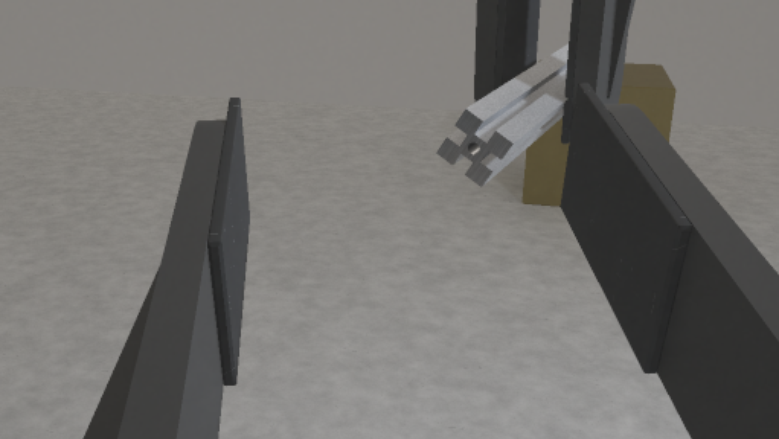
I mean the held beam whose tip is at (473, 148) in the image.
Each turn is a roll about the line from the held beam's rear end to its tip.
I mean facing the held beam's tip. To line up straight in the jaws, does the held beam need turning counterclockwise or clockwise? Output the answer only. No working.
Counterclockwise

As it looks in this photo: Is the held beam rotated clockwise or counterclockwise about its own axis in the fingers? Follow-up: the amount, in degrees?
Clockwise, 31°

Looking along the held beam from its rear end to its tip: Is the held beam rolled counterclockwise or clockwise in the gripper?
Counterclockwise
